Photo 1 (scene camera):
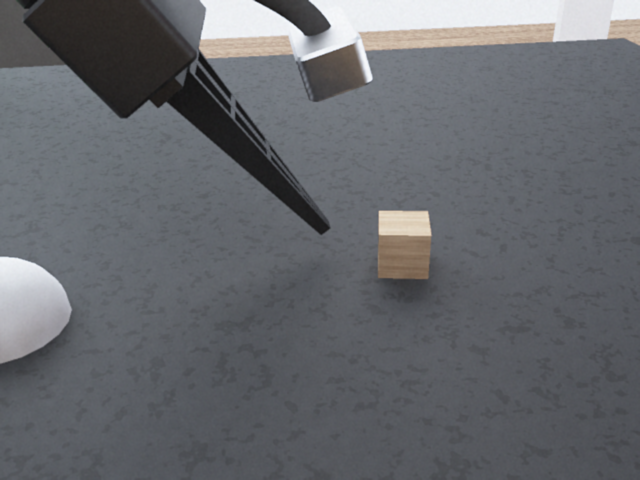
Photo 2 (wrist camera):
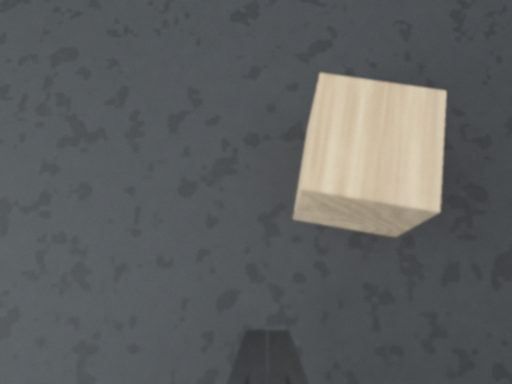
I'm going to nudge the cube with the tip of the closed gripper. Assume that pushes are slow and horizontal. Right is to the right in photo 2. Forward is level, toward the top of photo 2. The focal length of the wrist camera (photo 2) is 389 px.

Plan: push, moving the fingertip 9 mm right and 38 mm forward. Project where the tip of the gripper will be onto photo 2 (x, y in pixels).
(302, 173)

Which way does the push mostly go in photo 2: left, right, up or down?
up

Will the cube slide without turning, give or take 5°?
No.

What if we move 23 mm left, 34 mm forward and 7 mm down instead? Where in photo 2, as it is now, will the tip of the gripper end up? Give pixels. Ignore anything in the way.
(176, 199)
